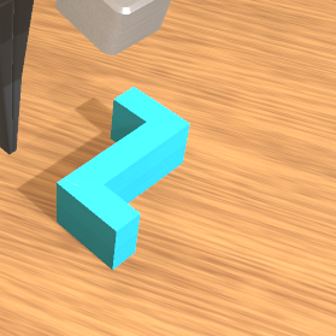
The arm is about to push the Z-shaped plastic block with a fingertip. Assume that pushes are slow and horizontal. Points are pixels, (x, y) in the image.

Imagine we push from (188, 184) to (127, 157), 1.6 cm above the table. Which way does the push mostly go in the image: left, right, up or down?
left

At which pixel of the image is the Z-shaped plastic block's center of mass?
(123, 172)

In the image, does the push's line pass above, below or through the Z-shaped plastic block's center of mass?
Above it

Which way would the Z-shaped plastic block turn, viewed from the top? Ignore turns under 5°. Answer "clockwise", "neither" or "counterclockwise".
counterclockwise
